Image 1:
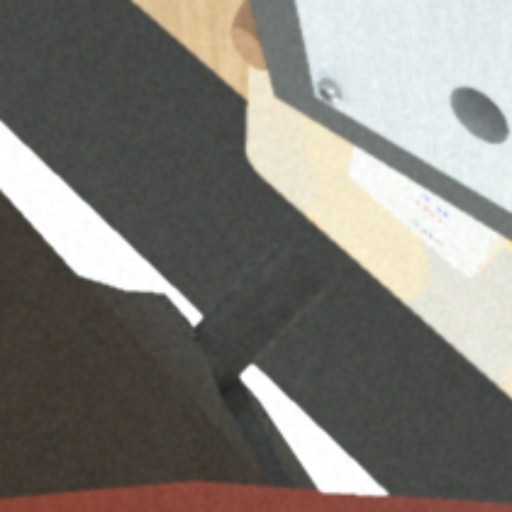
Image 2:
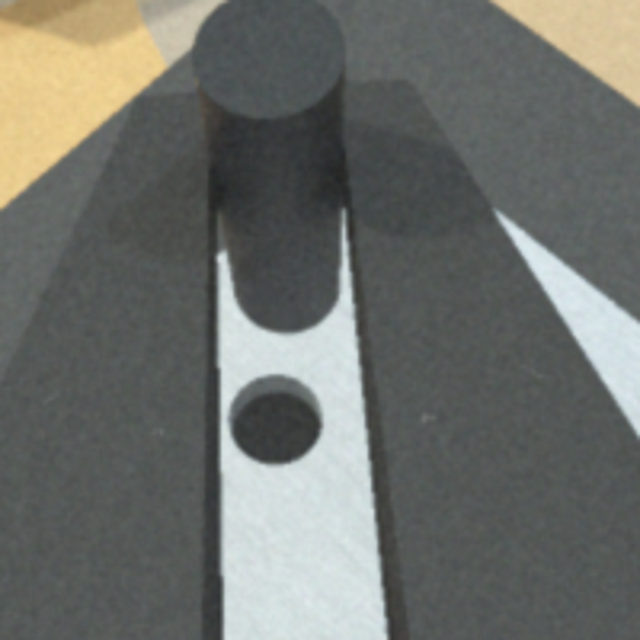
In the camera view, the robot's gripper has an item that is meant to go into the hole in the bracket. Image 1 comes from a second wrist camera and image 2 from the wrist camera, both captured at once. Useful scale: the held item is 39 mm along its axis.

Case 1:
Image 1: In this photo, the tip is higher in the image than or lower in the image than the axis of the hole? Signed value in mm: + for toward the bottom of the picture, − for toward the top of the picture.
-2
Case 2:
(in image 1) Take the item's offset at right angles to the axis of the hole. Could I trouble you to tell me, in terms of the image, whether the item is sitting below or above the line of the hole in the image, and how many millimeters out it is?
Above, 2 mm
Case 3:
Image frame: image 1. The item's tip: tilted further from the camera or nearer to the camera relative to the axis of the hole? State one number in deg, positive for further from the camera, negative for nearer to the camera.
2
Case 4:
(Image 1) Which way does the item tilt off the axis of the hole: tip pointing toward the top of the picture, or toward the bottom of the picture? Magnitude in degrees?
1° up
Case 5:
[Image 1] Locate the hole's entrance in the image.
(478, 115)
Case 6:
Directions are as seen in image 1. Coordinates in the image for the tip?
(298, 269)
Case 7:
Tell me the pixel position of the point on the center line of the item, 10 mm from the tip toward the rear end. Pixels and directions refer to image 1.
(252, 314)
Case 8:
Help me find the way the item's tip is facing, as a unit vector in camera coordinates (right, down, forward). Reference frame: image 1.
[0.70, -0.68, 0.22]
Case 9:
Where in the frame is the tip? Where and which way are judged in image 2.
(286, 283)
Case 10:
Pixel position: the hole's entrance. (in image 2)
(275, 419)
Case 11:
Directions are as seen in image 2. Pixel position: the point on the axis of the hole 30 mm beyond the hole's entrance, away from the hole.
(266, 322)
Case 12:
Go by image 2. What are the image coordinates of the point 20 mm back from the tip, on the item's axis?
(278, 186)
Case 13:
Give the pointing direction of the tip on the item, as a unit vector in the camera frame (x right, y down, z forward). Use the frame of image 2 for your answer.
[0.08, 0.41, 0.91]
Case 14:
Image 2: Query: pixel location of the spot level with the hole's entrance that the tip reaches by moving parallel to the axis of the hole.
(294, 417)
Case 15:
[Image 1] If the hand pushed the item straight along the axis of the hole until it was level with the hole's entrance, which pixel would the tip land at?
(470, 104)
